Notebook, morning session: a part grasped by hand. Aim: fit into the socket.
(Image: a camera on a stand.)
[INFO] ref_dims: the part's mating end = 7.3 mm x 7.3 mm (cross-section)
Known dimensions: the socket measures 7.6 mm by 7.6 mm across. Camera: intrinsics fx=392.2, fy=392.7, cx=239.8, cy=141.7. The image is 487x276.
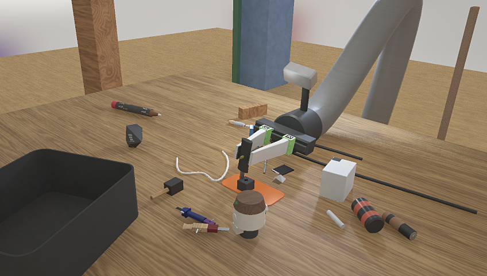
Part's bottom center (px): (241, 178)
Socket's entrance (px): (245, 180)
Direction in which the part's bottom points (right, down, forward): [-0.12, 0.88, 0.45]
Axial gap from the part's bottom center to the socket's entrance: 0.000 m
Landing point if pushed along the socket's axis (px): (241, 178)

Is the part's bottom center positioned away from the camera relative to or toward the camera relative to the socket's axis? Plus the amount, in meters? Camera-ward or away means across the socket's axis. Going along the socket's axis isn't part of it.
Can't tell exactly from this view: somewhere between 0.002 m away and 0.015 m away. A closer look or another angle would help.

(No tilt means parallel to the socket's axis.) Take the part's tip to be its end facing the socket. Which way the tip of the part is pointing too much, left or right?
It points too much to the left.

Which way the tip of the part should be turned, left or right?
It should be turned to the right.
